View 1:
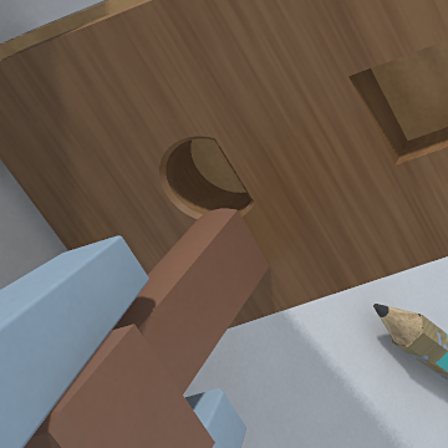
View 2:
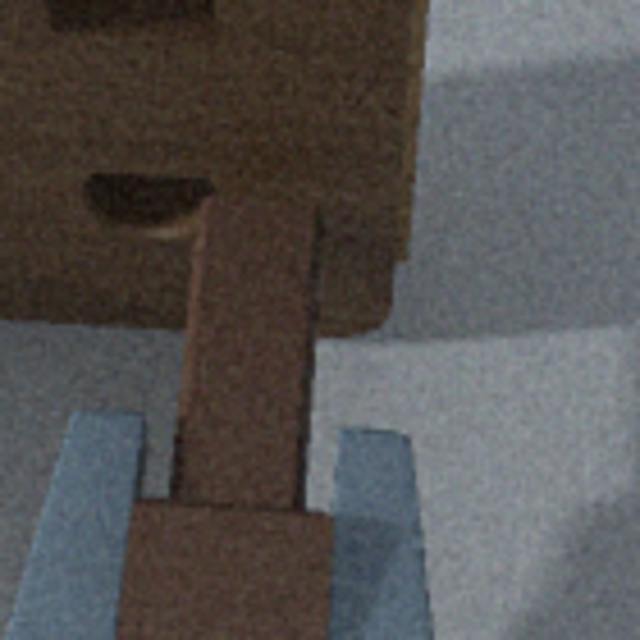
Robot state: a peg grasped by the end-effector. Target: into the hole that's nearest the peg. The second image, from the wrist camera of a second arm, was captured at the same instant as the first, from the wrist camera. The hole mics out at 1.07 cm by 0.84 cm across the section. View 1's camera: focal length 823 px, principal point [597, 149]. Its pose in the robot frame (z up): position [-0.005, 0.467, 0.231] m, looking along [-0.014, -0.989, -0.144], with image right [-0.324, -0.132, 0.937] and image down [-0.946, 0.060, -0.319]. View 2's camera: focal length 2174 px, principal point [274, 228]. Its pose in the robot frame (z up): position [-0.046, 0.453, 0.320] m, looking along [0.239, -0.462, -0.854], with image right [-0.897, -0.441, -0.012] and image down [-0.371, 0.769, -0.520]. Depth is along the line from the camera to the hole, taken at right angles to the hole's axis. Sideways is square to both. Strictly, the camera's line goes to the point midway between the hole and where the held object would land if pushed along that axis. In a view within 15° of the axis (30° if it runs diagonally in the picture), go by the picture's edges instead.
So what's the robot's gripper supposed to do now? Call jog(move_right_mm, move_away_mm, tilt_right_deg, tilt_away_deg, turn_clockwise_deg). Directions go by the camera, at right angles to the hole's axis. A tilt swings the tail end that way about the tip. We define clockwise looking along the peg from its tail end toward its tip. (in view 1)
jog(-7.1, -5.5, 0, 0, -2)
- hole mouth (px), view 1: [208, 180]
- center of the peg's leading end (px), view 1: [232, 244]
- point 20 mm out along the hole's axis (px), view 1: [121, 271]
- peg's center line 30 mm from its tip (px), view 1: [100, 413]
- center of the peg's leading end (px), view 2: [261, 219]
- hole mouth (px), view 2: [152, 200]
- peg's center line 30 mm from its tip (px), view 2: [231, 564]
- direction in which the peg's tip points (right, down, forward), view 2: [0.07, -0.85, 0.52]
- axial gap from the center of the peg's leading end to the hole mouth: 0.0 cm
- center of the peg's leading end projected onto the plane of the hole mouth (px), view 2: [261, 218]
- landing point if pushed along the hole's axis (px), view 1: [233, 244]
